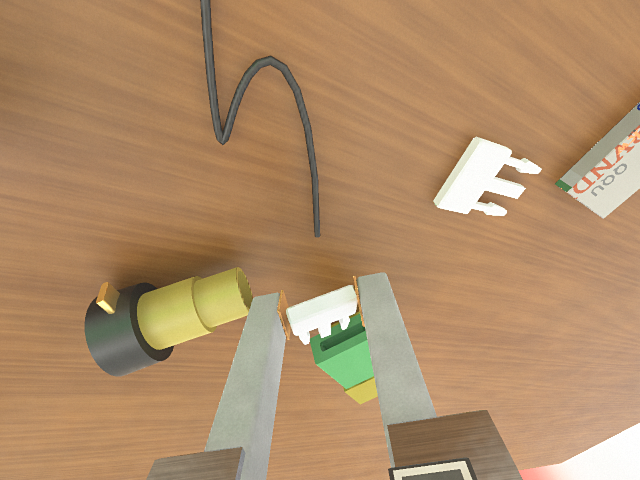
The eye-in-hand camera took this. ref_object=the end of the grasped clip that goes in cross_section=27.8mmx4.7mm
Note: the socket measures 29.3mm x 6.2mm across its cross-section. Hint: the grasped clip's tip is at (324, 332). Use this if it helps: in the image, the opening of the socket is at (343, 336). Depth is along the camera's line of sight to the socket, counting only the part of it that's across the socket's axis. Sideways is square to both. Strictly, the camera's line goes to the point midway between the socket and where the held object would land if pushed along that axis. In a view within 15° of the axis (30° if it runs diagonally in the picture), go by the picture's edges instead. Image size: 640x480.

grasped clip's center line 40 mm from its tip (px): (322, 309)
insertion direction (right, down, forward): [0.44, 0.61, 0.66]
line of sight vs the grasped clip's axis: 14 degrees
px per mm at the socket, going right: 1.8
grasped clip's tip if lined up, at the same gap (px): (336, 329)
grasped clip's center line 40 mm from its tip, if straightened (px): (288, 296)
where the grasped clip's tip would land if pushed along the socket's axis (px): (331, 339)
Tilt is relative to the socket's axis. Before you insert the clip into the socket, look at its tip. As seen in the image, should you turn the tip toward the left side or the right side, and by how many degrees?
The right side, 10 degrees
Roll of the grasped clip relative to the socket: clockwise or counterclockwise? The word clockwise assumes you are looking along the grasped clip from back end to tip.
counterclockwise
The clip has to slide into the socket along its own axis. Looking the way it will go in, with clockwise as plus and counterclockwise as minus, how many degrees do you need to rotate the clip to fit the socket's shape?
+3°
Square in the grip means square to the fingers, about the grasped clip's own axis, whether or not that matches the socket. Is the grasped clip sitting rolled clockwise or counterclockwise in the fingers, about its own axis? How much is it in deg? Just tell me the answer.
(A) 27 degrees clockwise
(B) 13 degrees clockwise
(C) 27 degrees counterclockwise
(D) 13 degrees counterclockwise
D
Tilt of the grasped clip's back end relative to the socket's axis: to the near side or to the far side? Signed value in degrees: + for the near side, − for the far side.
25
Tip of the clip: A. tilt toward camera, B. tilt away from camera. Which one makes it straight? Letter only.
A
